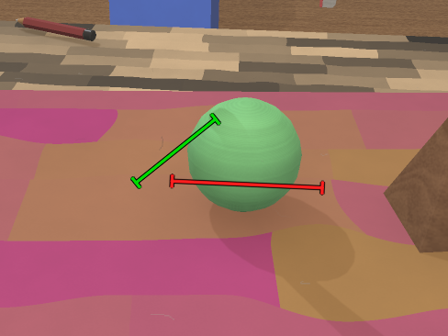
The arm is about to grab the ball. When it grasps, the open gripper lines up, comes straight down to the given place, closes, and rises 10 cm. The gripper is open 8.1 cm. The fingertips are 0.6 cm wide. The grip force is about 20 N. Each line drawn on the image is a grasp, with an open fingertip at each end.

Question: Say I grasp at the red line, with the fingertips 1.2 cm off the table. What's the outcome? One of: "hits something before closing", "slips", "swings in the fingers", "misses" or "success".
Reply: success
